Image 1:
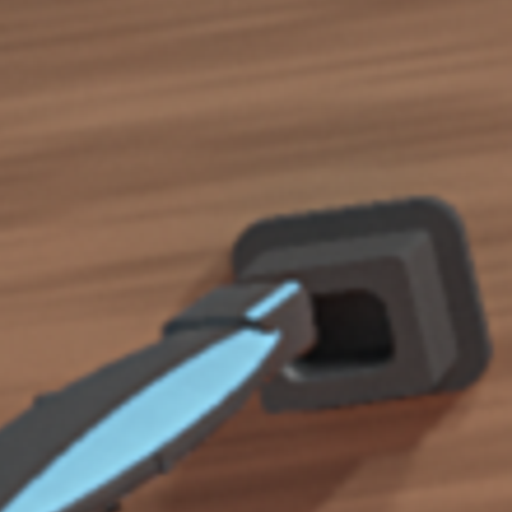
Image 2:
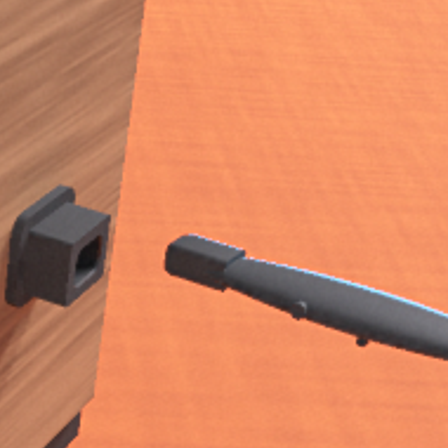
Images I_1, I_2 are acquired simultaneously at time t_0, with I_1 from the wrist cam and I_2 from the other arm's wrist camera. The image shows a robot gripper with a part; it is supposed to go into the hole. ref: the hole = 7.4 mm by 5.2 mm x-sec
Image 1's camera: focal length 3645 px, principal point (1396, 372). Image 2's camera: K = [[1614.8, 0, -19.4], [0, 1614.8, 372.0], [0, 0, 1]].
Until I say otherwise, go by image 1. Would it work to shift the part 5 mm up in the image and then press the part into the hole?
No. That move goes the wrong way. Tilt the part's rear end 4 deg right, pivoting on its tip. Roll it 5 deg counterclockwise, as seen from its rear end. Shift the part 5 mm down in the image. Then slide it straight in.

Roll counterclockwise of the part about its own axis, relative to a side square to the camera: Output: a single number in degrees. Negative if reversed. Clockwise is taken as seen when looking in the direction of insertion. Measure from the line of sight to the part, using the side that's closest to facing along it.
-32

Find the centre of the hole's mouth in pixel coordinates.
(332, 335)

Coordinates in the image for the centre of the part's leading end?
(266, 314)

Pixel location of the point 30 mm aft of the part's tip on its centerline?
(65, 462)

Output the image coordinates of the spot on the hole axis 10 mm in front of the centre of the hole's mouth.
(287, 381)

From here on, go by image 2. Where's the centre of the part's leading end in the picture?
(174, 252)

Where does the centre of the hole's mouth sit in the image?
(88, 261)

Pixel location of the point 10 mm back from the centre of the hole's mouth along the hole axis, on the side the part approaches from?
(156, 283)

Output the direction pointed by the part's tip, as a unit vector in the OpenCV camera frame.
[-0.84, -0.31, 0.44]

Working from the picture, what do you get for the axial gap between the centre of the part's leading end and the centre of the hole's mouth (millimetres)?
12 mm

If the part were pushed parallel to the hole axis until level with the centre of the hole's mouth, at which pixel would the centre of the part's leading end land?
(93, 227)

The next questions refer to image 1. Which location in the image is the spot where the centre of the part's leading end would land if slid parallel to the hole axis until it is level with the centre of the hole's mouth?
(319, 263)
